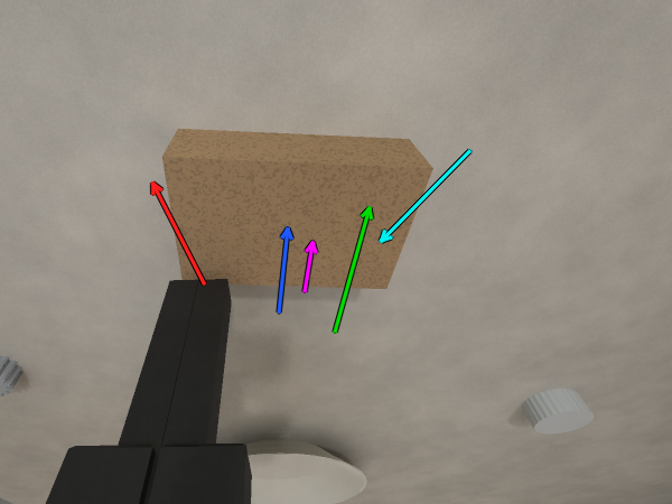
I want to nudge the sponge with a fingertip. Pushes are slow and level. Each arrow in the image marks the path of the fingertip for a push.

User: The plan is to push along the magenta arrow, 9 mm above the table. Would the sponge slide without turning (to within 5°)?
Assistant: No.

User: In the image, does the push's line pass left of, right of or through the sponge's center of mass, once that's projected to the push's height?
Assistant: Right of it

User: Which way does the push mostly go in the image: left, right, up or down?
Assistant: up
